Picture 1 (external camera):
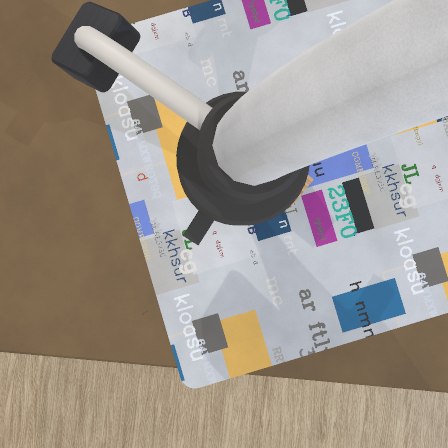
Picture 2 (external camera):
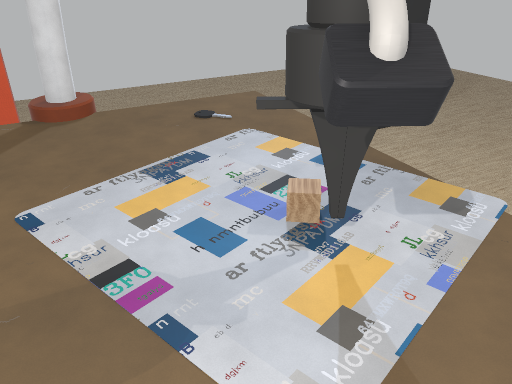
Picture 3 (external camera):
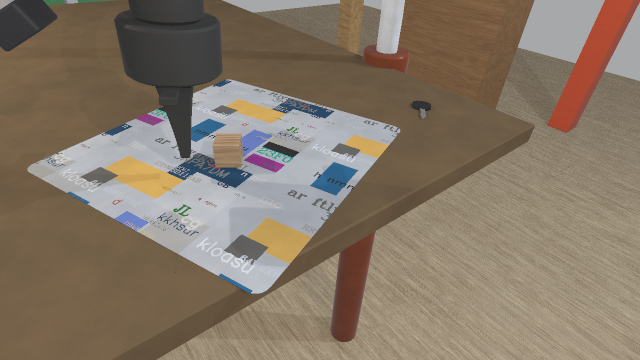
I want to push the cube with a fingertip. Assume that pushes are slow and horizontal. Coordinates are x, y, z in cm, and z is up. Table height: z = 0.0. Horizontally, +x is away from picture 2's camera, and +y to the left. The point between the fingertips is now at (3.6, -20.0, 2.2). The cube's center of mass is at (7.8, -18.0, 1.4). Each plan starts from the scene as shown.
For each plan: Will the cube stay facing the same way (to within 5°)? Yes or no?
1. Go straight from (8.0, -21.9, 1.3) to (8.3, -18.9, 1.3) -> No
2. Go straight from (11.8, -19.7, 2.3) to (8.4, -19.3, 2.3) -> No
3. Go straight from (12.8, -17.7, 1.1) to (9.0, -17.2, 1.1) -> No
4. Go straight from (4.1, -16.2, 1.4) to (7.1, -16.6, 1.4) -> No
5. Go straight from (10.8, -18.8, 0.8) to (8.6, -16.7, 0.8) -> No
